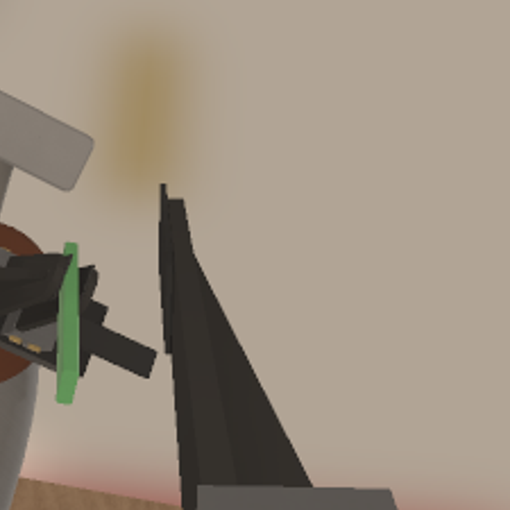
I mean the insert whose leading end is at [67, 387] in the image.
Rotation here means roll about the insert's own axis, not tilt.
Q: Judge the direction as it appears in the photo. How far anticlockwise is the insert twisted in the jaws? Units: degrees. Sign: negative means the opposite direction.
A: 17.8
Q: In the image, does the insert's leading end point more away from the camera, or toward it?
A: toward
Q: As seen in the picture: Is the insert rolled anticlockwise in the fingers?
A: yes
